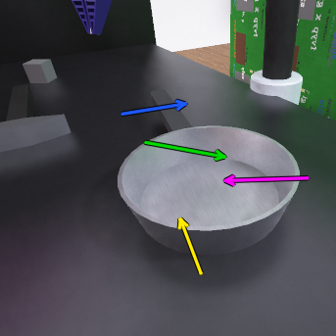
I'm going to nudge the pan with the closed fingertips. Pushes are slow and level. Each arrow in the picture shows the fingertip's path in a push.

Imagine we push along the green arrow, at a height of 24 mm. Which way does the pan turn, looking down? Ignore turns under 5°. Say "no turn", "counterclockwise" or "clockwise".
clockwise
